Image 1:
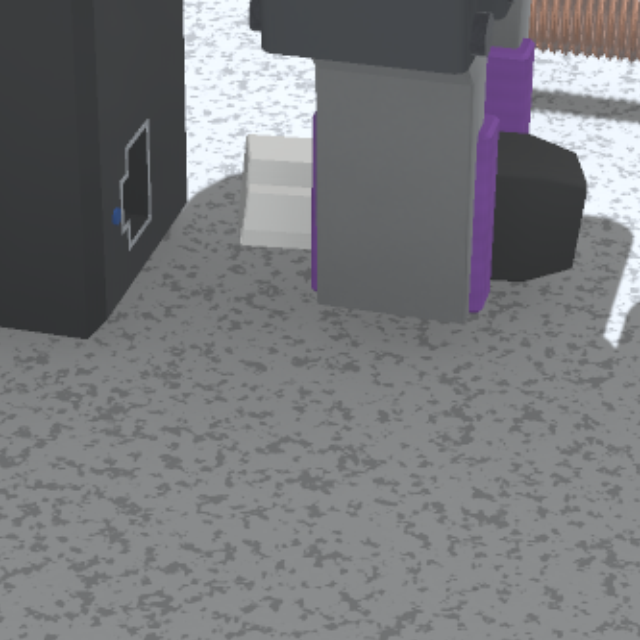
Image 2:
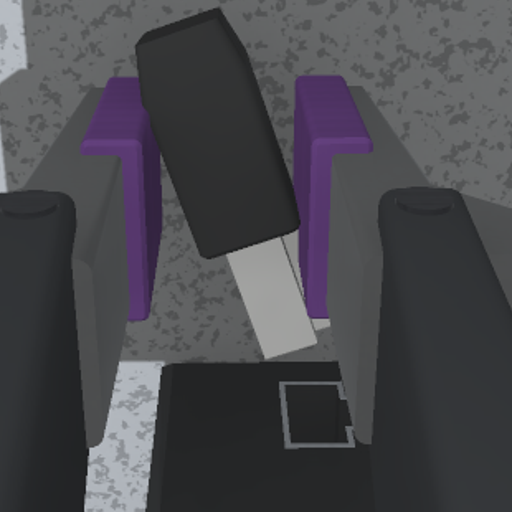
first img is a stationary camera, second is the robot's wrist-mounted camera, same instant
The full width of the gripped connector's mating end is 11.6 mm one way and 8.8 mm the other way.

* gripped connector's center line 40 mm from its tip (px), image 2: (180, 30)
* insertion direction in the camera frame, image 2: [0.00, 0.93, 0.37]
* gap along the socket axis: 12 mm
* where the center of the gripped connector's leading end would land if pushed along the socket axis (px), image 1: (147, 177)
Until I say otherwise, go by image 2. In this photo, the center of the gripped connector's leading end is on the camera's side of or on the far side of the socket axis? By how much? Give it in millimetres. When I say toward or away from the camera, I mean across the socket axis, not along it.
0 mm
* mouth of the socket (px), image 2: (315, 412)
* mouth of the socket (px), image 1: (138, 184)
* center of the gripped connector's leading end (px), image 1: (243, 189)
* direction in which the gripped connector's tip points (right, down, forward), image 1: [-0.99, -0.05, -0.12]
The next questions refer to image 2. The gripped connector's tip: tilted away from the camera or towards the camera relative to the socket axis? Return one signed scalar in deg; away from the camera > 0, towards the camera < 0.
-4
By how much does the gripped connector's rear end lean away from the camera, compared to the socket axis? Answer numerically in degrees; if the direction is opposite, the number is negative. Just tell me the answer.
4
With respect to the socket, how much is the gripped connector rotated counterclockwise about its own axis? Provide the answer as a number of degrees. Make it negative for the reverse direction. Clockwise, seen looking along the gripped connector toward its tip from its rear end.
0
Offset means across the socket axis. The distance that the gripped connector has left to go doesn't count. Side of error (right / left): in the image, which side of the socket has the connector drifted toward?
Left
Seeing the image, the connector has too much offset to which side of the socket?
The left
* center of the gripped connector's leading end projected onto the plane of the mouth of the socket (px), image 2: (287, 409)
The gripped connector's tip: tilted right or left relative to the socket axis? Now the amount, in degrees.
right, 19°
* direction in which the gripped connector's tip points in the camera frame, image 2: [0.33, 0.91, 0.26]
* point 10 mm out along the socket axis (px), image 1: (218, 194)
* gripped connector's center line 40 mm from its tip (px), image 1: (568, 210)
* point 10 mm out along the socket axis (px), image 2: (317, 347)
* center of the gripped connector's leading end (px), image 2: (289, 330)
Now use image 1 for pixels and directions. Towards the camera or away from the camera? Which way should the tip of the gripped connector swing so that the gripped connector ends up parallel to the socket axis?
away
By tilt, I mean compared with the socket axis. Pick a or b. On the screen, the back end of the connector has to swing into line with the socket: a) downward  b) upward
a
